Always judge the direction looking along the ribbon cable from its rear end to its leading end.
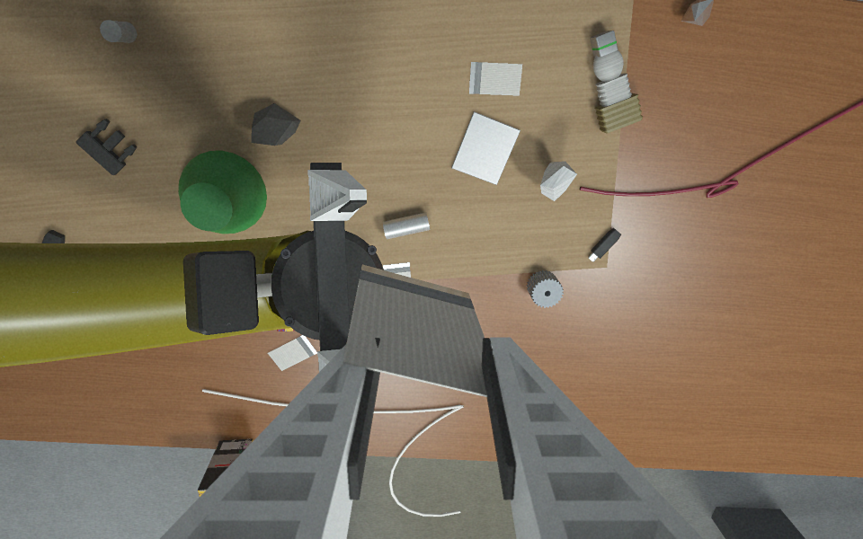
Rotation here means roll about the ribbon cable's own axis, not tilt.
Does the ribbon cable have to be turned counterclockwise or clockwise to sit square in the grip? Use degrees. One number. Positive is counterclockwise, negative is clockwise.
17
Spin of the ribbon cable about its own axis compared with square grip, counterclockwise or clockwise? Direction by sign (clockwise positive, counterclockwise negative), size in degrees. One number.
17
